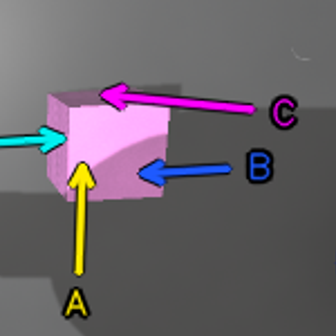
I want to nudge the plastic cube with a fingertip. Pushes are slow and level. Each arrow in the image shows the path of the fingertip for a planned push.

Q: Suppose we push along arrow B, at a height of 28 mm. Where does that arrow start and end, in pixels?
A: From (227, 168) to (143, 173)

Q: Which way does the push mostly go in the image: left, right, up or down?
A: left

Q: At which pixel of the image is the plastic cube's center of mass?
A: (102, 142)

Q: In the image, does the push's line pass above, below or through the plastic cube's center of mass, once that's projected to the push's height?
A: Below it

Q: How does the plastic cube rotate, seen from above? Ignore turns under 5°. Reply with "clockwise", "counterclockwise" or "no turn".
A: clockwise
